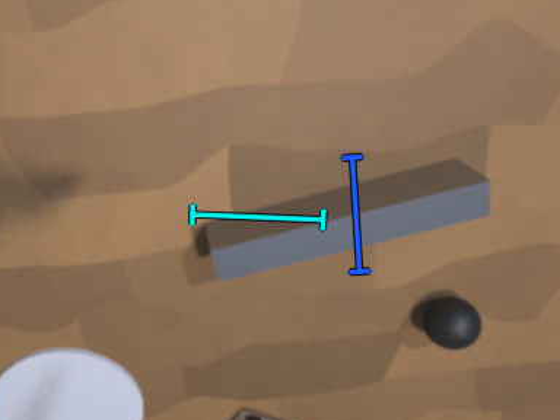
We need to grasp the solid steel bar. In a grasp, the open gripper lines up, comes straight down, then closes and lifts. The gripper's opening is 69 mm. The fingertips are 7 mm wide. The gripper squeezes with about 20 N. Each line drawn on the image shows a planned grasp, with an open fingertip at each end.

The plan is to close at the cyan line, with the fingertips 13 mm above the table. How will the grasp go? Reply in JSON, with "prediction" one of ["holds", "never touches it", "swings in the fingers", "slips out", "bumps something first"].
{"prediction": "bumps something first"}
